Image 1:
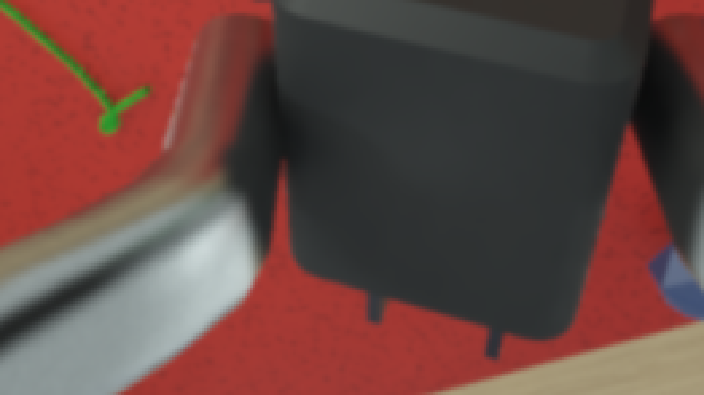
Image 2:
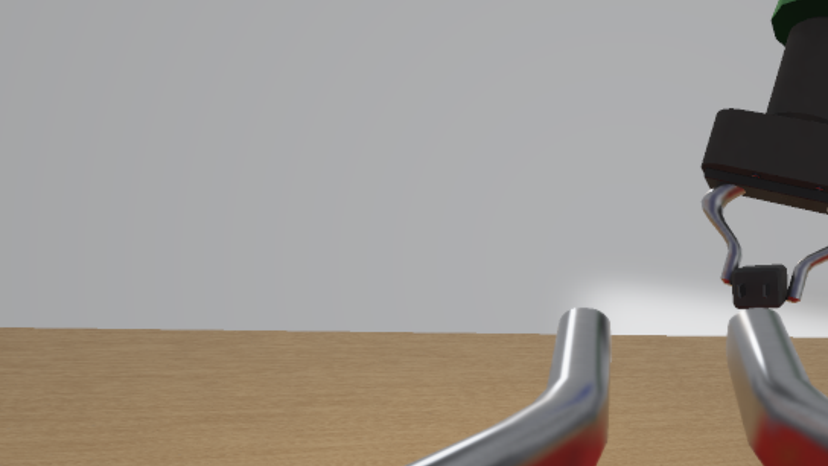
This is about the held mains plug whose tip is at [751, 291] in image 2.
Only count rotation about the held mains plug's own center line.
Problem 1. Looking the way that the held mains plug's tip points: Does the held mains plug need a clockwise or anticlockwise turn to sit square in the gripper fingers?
Anticlockwise
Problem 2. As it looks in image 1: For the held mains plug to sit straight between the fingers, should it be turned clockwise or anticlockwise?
Anticlockwise
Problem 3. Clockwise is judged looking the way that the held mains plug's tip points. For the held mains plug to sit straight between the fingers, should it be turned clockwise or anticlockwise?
Anticlockwise
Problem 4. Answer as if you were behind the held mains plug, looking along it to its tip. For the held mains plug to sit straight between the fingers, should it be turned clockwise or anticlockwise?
Anticlockwise
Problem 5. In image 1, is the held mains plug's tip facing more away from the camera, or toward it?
Away
